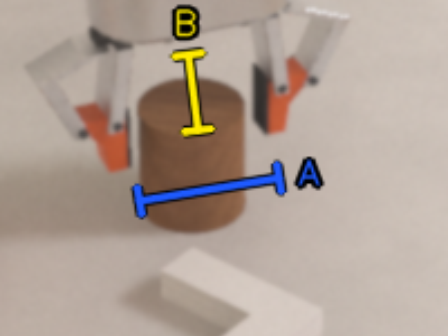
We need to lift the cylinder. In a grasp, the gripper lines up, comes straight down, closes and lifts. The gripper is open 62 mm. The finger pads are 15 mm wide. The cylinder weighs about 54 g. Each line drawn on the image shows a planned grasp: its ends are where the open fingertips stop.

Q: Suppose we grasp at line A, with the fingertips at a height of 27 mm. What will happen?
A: It slips out as the fingers close.
